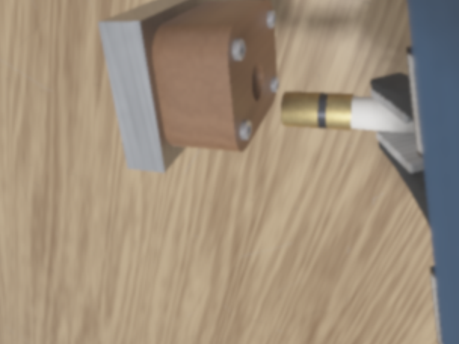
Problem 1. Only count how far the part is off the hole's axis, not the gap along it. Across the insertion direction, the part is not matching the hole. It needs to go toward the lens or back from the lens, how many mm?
Toward the lens, 8 mm.
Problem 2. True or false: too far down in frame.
True
